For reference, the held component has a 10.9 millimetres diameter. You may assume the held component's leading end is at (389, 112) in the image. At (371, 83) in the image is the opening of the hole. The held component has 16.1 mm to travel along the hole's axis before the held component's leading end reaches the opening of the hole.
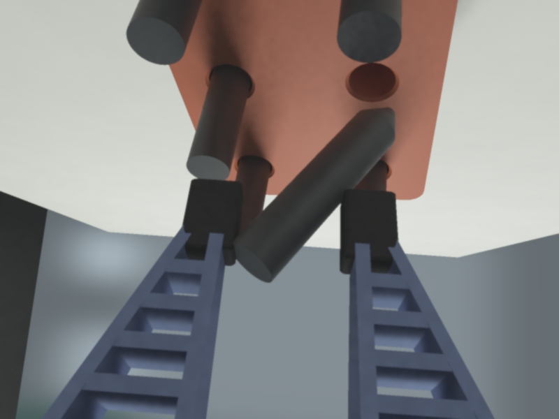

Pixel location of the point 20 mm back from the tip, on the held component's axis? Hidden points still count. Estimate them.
(340, 166)
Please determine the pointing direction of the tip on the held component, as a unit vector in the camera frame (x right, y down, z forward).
[0.63, -0.66, 0.41]
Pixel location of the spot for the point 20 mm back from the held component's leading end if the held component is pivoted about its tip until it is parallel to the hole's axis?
(387, 182)
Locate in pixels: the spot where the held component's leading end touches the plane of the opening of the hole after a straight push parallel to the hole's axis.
(391, 64)
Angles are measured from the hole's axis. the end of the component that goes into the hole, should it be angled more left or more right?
left
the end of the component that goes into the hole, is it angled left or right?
right
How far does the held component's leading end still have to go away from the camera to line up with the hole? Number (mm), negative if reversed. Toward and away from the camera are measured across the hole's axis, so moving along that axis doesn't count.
6
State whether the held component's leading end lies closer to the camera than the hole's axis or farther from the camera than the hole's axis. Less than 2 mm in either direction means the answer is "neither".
closer
